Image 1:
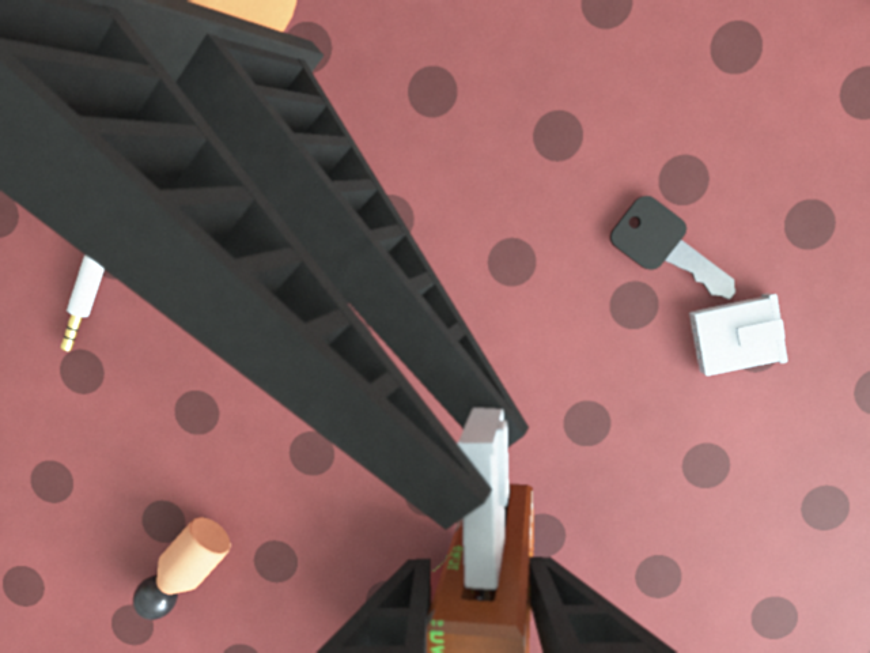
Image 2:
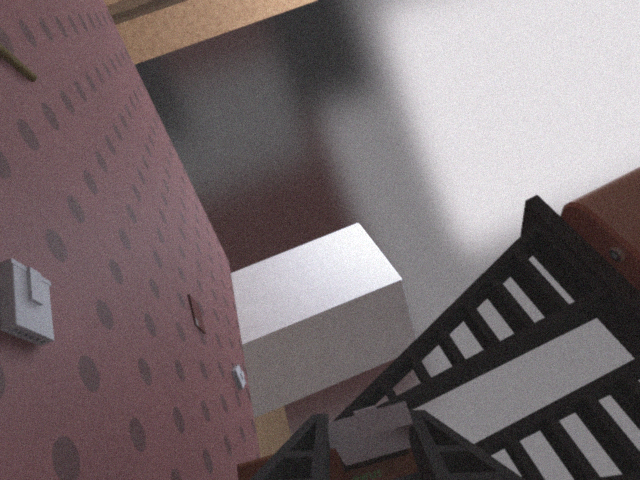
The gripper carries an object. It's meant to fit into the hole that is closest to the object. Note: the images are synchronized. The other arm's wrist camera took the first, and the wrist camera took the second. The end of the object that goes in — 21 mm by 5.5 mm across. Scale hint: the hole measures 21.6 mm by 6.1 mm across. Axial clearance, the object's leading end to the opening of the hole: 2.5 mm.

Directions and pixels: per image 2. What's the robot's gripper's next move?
Move the object 1 mm to the left and 1 mm toward the bottom of the picture. Then push it straight in.
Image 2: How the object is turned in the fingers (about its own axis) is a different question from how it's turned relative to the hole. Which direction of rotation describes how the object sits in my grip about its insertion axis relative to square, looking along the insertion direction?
Counterclockwise
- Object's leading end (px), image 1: (486, 559)
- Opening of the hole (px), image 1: (483, 568)
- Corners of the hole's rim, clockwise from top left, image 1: (474, 541), (503, 542), (495, 601), (460, 599)
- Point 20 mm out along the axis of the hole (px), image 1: (480, 468)
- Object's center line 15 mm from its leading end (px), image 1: (484, 482)
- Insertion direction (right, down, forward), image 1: [0.04, 0.99, 0.13]
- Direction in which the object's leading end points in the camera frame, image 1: [0.04, 0.99, 0.12]
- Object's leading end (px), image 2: (375, 447)
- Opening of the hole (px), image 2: (373, 452)
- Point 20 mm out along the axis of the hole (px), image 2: (368, 436)
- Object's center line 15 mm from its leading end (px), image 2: (371, 434)
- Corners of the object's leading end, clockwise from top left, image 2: (341, 447), (405, 429), (411, 447), (345, 466)
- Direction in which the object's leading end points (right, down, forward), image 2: [0.17, 0.60, 0.78]
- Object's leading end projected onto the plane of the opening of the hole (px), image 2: (376, 449)
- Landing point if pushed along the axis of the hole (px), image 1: (486, 572)
